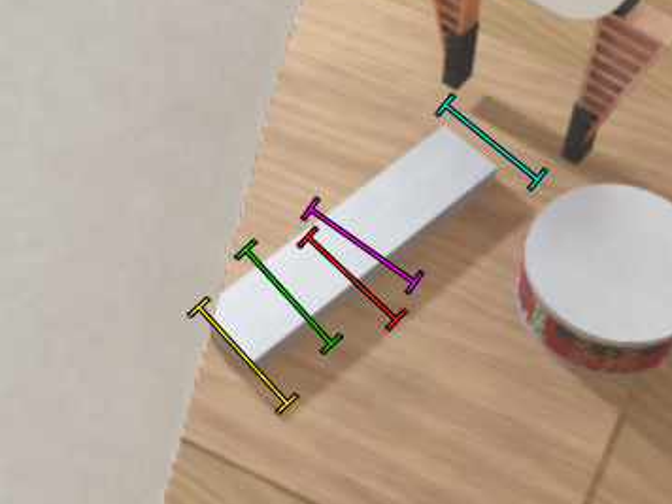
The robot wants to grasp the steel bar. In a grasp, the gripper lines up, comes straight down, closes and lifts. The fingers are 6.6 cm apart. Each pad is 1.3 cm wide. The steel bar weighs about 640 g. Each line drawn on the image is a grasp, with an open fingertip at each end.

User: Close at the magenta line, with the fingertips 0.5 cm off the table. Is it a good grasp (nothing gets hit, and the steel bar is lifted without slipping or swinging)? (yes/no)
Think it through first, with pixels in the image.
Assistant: Open fingertips: (310, 209) and (414, 282)
Way in: clear.
The fingers overlap it by 0.8 cm from their tips.
Width at the pads: 3.8 cm
Once gripped, the pads press on it about 5° from head-on.
Weight: about 640 g
Center of mass: (354, 243), 0.3 cm horizontally from the middle of where it's gripped
The pads can hold that.
Answer: yes
